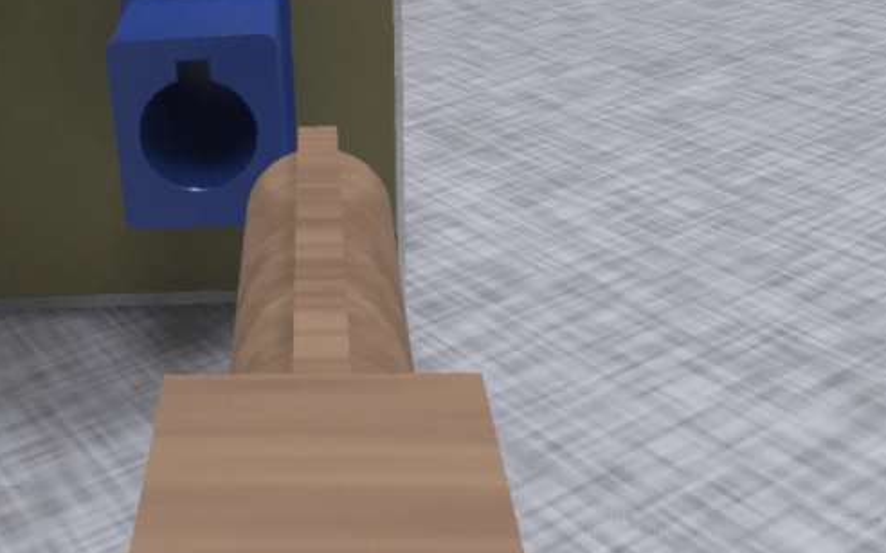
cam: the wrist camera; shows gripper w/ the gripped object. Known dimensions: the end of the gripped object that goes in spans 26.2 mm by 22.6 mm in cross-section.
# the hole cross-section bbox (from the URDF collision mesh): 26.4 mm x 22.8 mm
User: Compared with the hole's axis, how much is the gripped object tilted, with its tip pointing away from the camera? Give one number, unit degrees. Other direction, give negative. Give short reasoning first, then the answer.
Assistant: Tip at (318, 215)
50 mm back along its center line: (321, 393)
If it were straight, that would be at (321, 393)
The difference has a component of 0.0 px away from the camera
At about 7.04 px/mm, that's 0.0 / 7.04 = 0.0 mm
Its rear end leans asin(0.0 / 50) = 0° that way
Final answer: 0
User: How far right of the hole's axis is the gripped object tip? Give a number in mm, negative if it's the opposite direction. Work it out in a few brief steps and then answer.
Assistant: Tip at (318, 215), hole at (197, 135)
Gap along the axis ≈ 44.5 mm
Pushed straight in, it lands at (317, 114)
Its miss has a component of 116.4 px right
Scale that way ≈ 5.22 px/mm
Offset = 116.4 / 5.22 = 22.3 mm
Final answer: +22.3
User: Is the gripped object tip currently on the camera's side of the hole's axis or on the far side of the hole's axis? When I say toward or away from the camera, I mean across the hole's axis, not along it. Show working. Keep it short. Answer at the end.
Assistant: Tip at (318, 215), hole at (197, 135)
Gap along the axis ≈ 44.5 mm
Pushed straight in, it lands at (317, 114)
Its miss has a component of 33.4 px towards the camera
Scale that way ≈ 4.87 px/mm
Offset = 33.4 / 4.87 = 6.9 mm
Final answer: Camera's side
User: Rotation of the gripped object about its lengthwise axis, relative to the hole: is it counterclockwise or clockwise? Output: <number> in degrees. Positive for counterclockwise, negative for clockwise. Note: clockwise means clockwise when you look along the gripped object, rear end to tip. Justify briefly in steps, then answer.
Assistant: Across its tip, its midline runs from (247, 216) to (390, 214)
Matched to the hole, that would run from (247, 217) to (390, 212)
So it's rolled about 2° clockwise
Final answer: -2
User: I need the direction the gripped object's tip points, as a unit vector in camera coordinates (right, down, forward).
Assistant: [0.06, -0.42, 0.91]
